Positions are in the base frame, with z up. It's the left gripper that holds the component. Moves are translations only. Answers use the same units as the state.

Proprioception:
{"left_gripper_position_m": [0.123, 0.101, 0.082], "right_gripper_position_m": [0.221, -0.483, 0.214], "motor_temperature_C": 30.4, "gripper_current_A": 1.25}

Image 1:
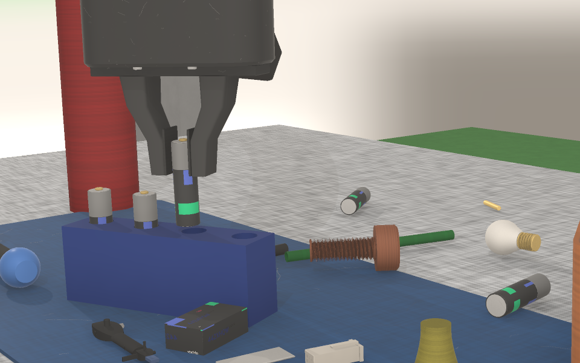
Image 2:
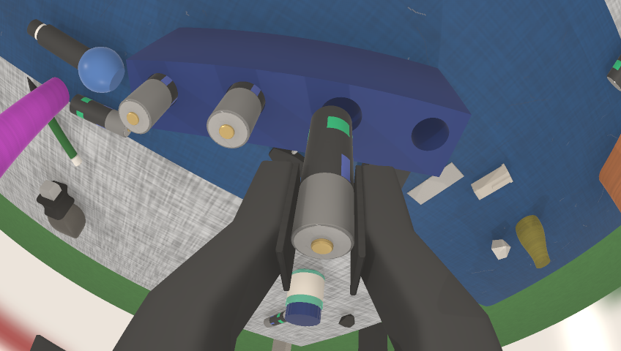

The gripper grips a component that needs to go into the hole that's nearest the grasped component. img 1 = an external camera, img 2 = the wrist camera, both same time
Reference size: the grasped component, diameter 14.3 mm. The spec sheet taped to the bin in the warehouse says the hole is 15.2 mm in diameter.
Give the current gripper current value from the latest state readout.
1.25 A
